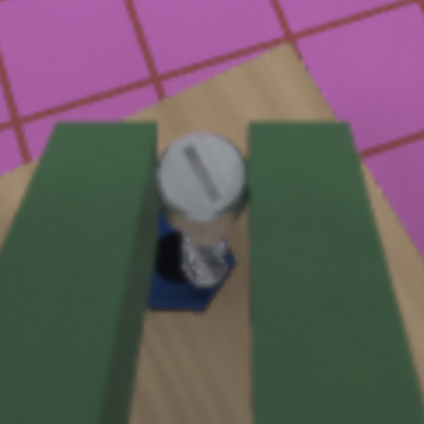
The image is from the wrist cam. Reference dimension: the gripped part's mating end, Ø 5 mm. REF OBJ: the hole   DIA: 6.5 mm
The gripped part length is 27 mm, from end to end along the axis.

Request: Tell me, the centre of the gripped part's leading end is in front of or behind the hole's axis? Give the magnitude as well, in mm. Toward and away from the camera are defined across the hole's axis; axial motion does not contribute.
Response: 2.0 mm in front
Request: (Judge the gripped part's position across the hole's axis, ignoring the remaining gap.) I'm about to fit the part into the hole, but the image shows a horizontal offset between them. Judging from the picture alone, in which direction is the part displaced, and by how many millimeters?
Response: Right, 3.1 mm.
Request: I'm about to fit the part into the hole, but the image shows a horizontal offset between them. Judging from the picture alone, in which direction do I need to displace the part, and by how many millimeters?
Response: Left, 3.1 mm.
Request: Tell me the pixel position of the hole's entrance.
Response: [178, 256]
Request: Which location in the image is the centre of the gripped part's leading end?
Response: [205, 266]
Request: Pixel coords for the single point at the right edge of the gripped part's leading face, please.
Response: [225, 264]
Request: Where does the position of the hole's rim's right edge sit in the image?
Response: [205, 254]
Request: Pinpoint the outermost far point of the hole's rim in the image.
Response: [176, 230]
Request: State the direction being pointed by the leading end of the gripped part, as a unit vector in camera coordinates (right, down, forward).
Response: [-0.01, 0.56, 0.83]
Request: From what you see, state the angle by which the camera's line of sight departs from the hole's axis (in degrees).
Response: 20
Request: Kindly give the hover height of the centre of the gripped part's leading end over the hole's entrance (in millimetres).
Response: 1.5
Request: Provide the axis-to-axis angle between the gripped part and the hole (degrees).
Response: 0
